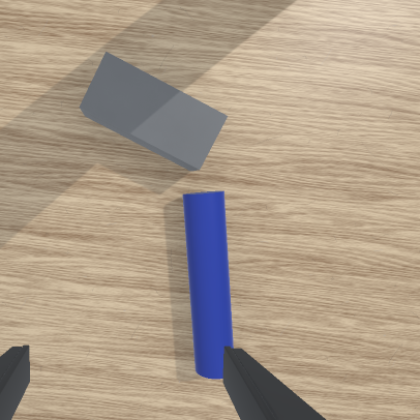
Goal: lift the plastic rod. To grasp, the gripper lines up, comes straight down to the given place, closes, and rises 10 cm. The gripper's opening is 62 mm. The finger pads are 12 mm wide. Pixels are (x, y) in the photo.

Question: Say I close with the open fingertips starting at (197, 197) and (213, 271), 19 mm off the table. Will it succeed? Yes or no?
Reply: No
